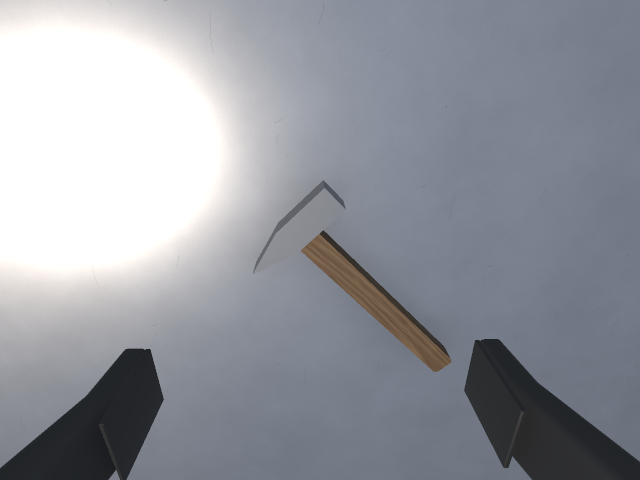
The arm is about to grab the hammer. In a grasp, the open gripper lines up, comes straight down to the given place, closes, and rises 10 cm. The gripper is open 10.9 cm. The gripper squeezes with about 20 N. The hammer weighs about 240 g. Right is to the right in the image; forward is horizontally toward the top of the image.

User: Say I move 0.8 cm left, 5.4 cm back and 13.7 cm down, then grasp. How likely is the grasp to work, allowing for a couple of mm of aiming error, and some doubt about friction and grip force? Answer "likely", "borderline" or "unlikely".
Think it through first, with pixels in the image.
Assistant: Open fingertips: (231, 292) and (371, 289)
Their height above the table: 0.7 cm
Way in: a finger hits the hammer at (375, 287).
Answer: unlikely

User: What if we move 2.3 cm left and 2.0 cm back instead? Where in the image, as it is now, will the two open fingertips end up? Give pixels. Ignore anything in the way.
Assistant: (104, 417) and (398, 408)

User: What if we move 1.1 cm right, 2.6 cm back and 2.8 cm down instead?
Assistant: (218, 369) and (456, 362)

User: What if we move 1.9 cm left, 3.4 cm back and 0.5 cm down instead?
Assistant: (130, 429) and (401, 420)

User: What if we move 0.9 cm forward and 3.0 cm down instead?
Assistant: (182, 303) and (442, 297)

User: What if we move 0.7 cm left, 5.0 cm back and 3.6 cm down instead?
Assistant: (190, 395) and (407, 389)

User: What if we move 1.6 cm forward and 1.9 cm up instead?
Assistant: (118, 383) and (507, 372)

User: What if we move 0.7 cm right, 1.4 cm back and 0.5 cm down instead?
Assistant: (189, 391) and (474, 383)

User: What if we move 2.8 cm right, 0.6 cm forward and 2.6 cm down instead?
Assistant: (250, 313) and (512, 306)
